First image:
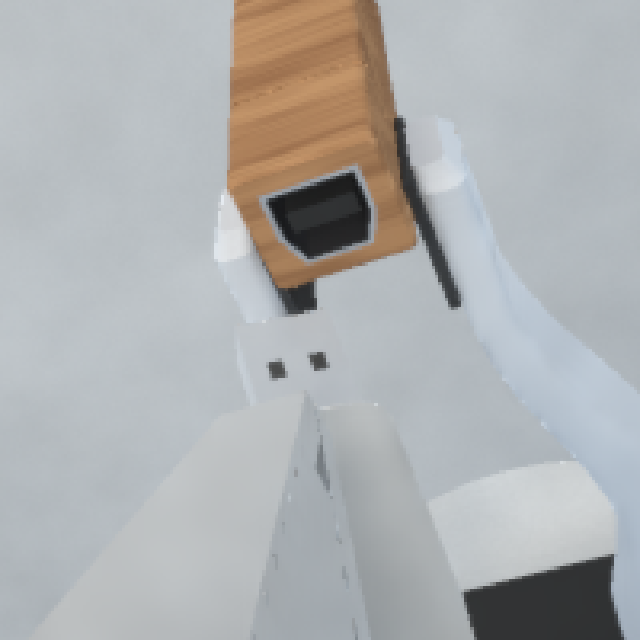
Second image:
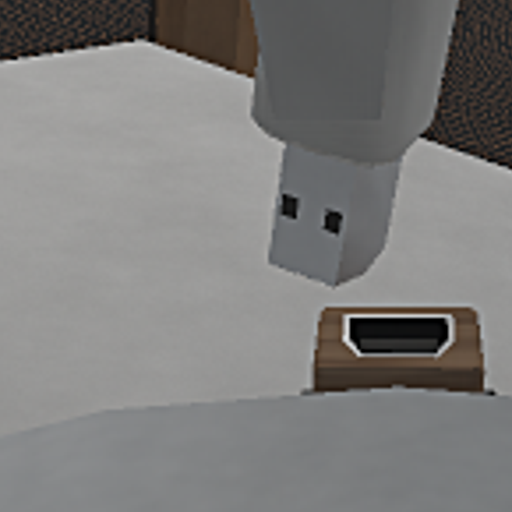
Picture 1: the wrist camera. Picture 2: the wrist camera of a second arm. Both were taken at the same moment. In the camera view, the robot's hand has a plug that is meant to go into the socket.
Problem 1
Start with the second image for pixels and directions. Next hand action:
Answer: Tilt the plug's tail end 9.3 degrees to the left and 11.9 degrees away from the viewer, pivoting on its tip. Roll it 19.8 degrees anticlockwise, as seen from its tail end. Shift the plug 6 mm to the right and 5 mm away from the viewer. Then push it straight in.
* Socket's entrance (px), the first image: (324, 217)
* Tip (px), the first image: (281, 344)
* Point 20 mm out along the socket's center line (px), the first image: (335, 371)
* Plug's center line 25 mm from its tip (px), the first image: (365, 594)
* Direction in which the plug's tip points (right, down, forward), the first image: [-0.24, -0.70, 0.68]
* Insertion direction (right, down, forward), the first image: [-0.01, -0.62, 0.78]
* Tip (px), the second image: (319, 255)
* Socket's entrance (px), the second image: (398, 336)
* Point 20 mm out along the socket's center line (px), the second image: (399, 102)
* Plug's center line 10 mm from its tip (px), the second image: (339, 143)
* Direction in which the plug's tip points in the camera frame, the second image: [-0.17, 0.84, 0.52]
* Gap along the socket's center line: 9 mm
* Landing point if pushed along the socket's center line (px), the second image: (321, 361)
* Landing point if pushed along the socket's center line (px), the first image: (279, 279)
